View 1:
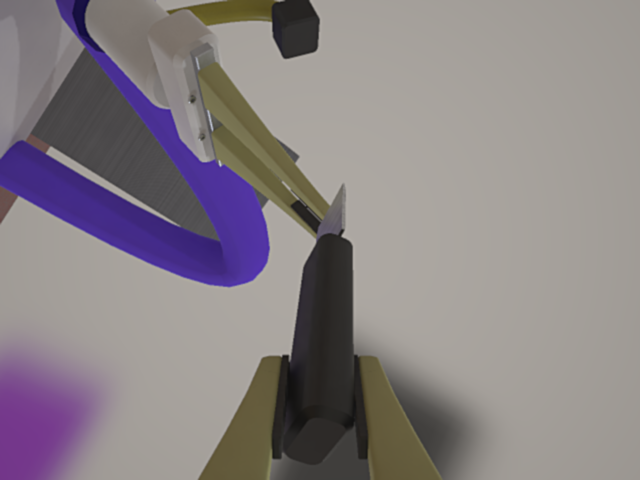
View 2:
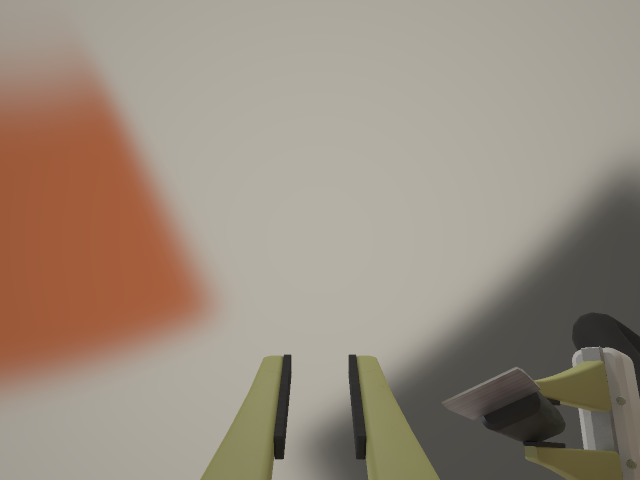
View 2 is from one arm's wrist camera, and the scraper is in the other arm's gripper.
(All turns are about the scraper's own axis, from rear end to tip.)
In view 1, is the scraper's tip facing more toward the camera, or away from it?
away
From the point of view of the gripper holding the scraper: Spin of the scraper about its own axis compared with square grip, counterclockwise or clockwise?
clockwise
